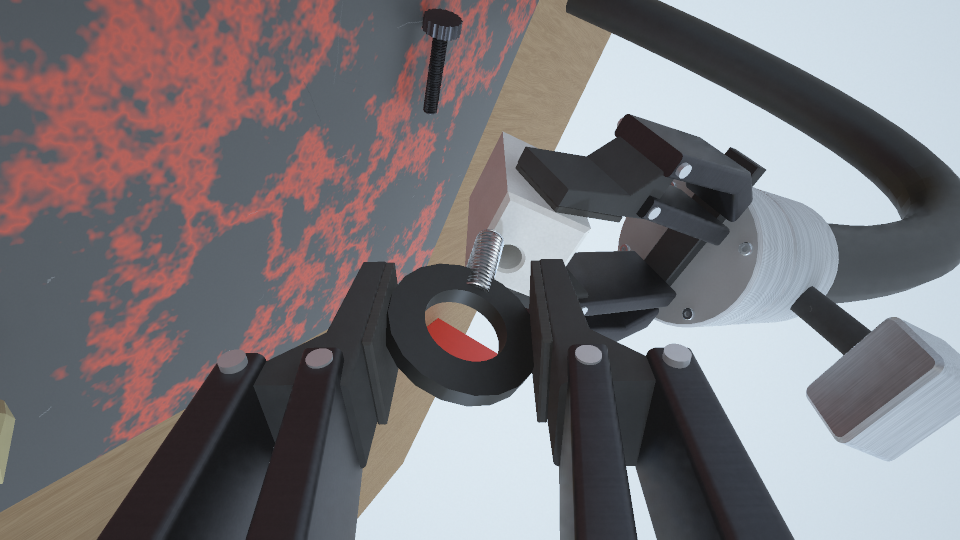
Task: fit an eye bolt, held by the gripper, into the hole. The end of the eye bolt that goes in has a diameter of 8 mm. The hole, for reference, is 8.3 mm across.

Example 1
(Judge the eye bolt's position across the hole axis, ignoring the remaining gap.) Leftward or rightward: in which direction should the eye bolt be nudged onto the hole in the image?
Rightward
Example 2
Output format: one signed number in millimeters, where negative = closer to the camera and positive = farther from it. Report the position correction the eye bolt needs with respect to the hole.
6.9
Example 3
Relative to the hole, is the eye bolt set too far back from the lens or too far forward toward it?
Too far forward toward the lens, 6.9 mm.
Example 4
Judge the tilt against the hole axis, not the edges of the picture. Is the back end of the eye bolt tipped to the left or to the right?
left
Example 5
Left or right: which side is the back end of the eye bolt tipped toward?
Left
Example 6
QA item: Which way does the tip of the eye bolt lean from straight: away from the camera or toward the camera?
The tip leans 7° toward the camera.
